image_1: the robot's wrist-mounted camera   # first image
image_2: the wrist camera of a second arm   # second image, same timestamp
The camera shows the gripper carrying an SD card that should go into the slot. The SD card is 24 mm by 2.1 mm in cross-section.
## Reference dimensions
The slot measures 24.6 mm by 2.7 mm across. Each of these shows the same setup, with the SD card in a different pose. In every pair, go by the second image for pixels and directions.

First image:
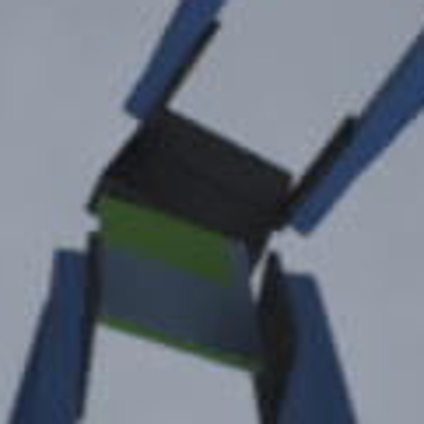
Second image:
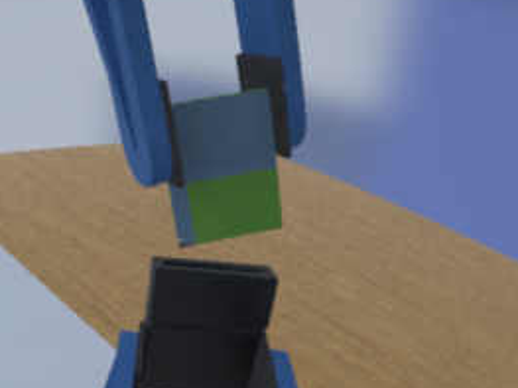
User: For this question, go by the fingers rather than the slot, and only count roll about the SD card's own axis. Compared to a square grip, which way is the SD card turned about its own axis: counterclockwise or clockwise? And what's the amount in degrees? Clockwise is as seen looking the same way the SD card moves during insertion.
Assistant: 15 deg clockwise
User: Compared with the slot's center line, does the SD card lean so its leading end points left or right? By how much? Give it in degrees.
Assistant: 15 deg right
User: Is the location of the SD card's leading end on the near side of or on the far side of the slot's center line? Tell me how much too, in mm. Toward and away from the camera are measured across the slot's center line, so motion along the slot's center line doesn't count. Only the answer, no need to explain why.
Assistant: 7 mm to the near side
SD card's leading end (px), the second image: x=230, y=236
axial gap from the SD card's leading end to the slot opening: 10 mm

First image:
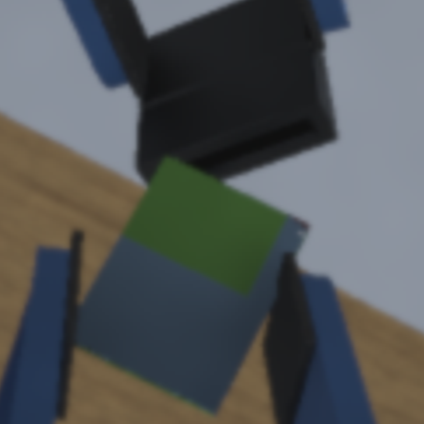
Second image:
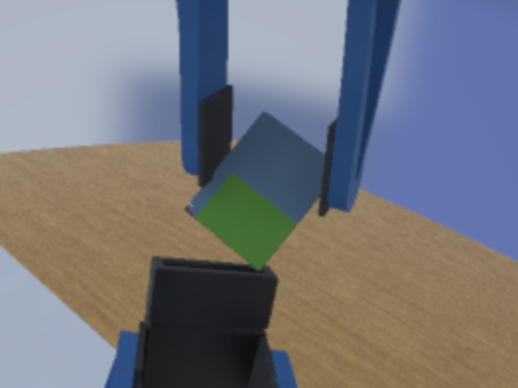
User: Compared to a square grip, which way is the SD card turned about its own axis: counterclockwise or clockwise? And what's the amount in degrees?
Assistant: 5 deg counterclockwise
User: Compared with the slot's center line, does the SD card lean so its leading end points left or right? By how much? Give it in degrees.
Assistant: 29 deg left
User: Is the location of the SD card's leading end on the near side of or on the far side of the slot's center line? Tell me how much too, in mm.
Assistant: 2 mm to the far side
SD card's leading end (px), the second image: x=221, y=240
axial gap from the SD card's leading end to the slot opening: 6 mm

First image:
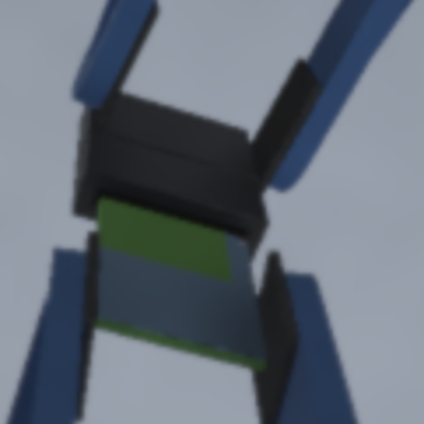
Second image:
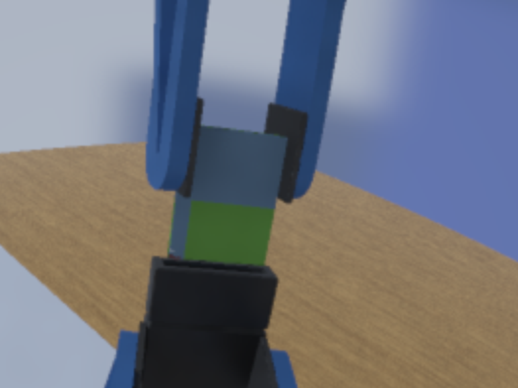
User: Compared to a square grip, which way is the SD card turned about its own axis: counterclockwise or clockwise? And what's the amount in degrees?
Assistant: 11 deg clockwise
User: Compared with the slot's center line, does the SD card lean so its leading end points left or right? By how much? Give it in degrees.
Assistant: 0 deg
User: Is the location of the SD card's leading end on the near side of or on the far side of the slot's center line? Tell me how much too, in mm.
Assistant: 0 mm
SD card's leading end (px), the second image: x=216, y=260
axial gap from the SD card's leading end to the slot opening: 2 mm

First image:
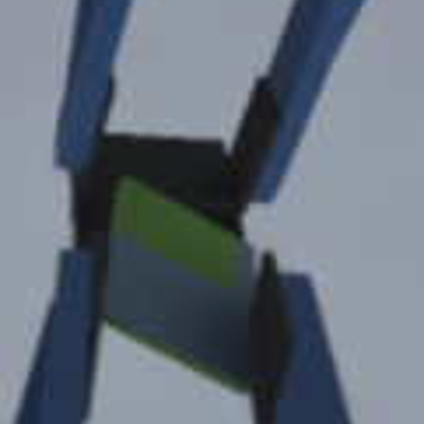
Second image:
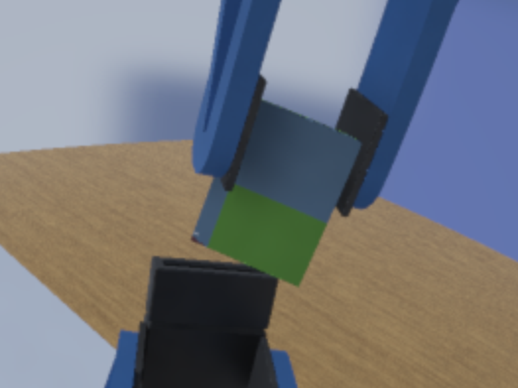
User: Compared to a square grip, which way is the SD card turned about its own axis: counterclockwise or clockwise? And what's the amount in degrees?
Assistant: 24 deg clockwise
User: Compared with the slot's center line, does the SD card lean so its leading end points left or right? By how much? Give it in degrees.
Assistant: 11 deg left
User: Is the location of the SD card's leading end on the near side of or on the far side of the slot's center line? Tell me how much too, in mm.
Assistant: 21 mm to the near side
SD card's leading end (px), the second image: x=245, y=262
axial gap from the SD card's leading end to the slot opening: 10 mm

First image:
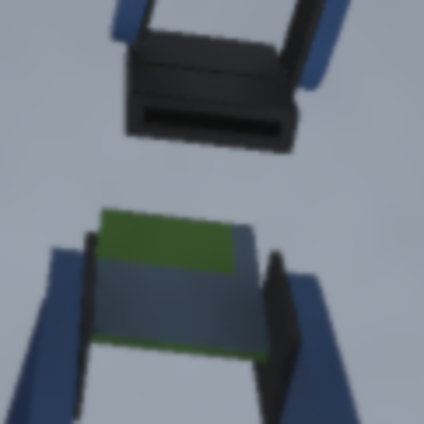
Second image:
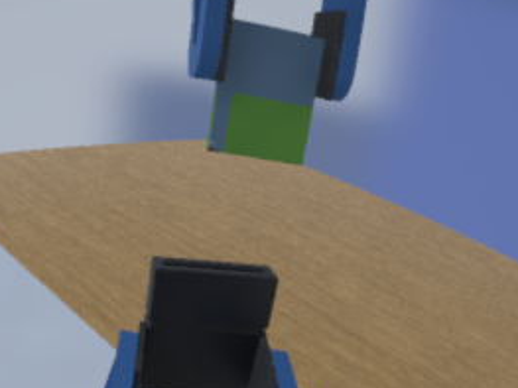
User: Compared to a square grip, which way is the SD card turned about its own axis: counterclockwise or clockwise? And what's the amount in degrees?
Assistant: 0 deg
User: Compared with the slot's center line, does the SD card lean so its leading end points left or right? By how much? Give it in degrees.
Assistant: 1 deg left
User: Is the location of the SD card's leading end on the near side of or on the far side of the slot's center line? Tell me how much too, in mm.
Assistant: 7 mm to the far side
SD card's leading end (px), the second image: x=254, y=157
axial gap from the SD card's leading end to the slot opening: 27 mm

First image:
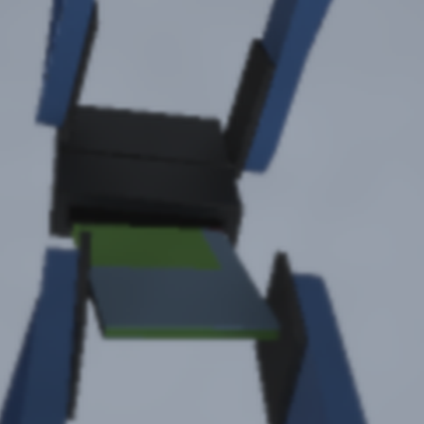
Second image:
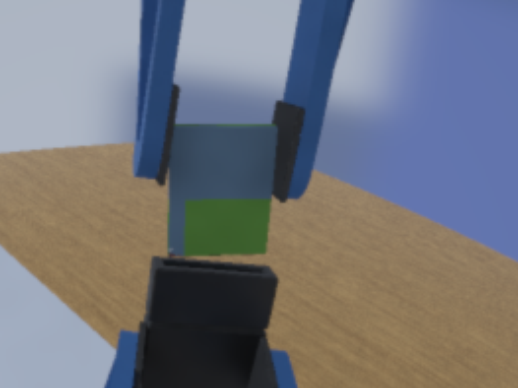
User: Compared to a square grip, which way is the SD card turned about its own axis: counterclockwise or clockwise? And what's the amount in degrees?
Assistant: 1 deg counterclockwise
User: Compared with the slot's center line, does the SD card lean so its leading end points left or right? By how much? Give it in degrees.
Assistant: 5 deg right
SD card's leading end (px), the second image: x=217, y=254
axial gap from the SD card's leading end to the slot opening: 3 mm
